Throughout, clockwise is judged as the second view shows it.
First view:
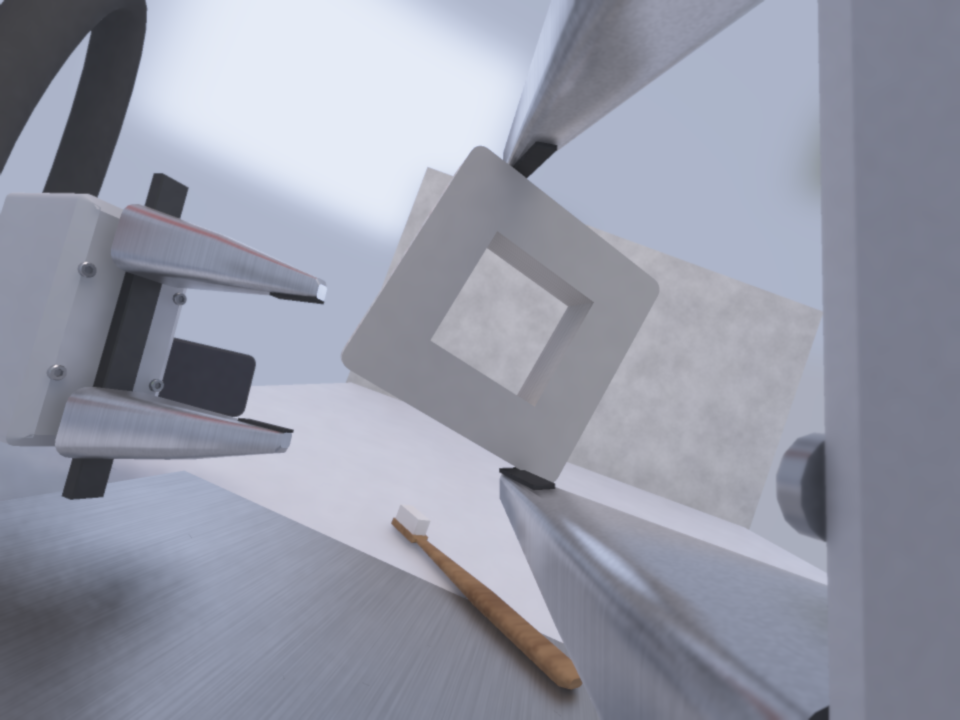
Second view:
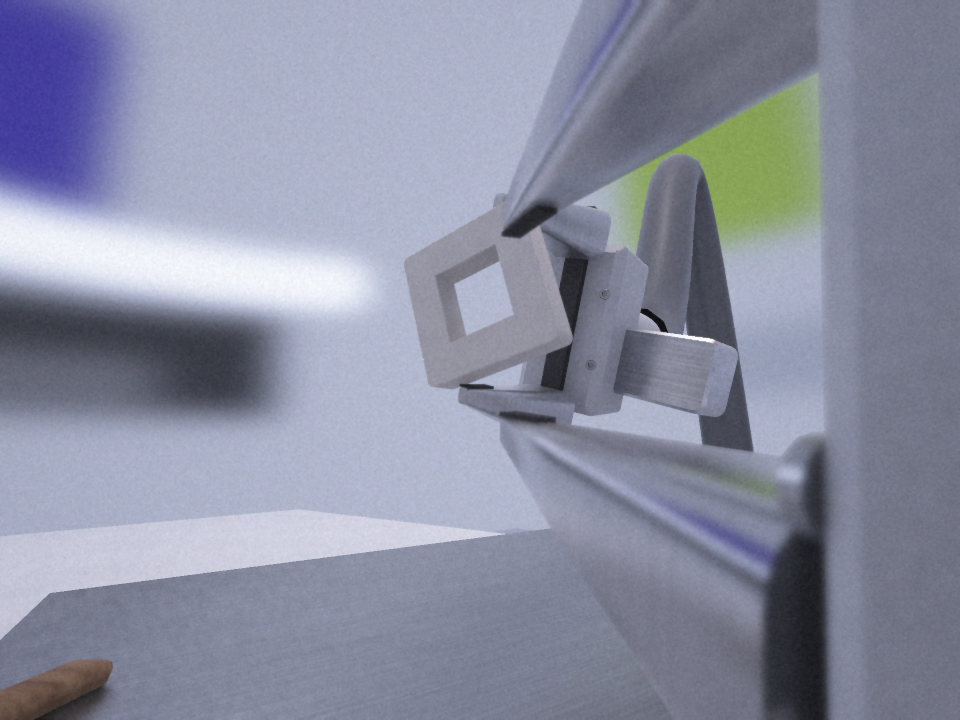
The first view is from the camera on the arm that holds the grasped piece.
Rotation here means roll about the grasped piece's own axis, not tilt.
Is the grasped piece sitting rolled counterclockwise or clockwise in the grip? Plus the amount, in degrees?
30° counterclockwise
